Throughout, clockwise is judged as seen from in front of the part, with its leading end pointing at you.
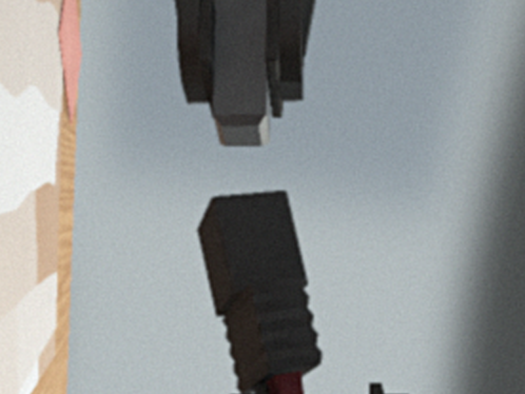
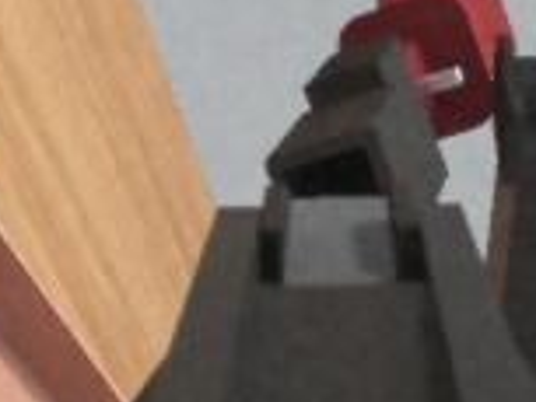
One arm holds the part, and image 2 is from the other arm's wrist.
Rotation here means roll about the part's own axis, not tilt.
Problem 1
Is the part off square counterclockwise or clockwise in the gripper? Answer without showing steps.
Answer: Counterclockwise
